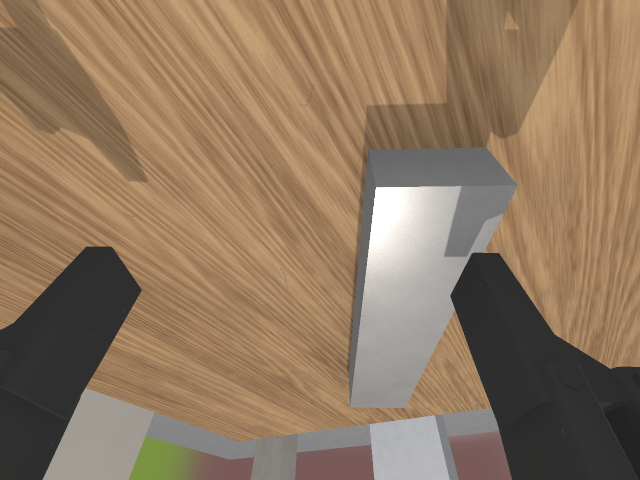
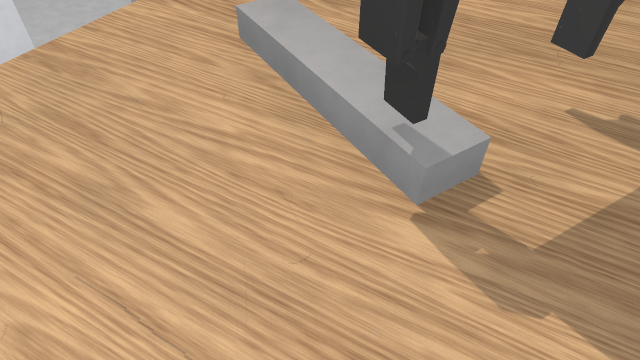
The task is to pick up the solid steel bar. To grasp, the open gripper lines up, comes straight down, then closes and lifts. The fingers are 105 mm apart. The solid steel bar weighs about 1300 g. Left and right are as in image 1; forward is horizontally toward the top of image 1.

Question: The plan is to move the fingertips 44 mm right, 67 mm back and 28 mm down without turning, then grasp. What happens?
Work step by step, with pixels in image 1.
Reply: Open fingertips: (289, 312) and (485, 316)
Their height above the table: 7 mm
Way in: clear.
The fingers overlap it by 16 mm from their tips.
Width at the pads: 39 mm
Once gripped, the pads press on it head-on.
Weight: about 1300 g
Center of mass: (393, 325), 3 mm horizontally from the middle of where it's gripped
The pads can hold that.
Answer: It's held firmly, and lifts cleanly.

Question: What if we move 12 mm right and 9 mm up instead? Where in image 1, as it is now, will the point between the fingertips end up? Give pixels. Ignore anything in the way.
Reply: (330, 298)

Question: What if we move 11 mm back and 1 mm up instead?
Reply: (294, 296)

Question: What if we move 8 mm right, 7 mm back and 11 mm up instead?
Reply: (317, 315)
